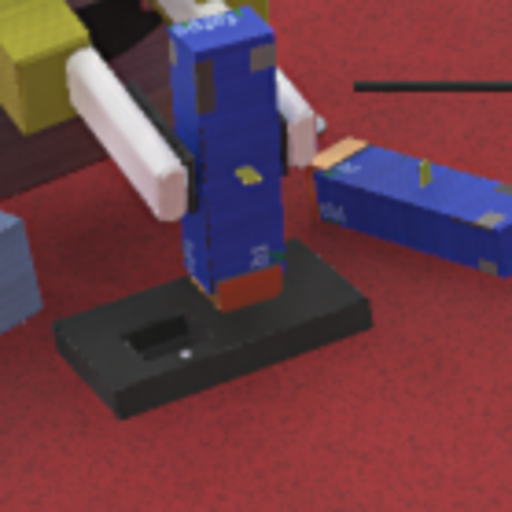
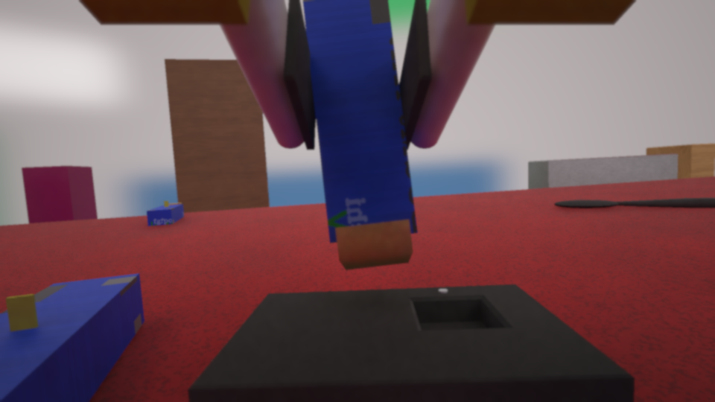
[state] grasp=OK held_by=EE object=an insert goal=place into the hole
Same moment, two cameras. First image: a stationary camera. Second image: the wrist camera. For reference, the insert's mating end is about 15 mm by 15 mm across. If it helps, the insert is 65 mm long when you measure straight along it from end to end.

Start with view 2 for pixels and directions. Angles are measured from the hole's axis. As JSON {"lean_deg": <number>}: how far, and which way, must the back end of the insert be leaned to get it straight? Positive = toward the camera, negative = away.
{"lean_deg": 7}
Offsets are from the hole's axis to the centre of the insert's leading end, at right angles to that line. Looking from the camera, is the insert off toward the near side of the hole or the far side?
Far side
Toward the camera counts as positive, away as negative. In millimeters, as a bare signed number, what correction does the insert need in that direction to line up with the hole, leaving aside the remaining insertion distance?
5.5
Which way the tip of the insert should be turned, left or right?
It should be turned to the left.
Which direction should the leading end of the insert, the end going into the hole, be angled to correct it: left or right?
left
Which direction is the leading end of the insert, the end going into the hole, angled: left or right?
right
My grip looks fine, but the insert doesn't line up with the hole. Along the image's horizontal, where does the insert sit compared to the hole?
To the left of it.
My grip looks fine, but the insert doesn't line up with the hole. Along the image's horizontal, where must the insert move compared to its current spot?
To the right of it.
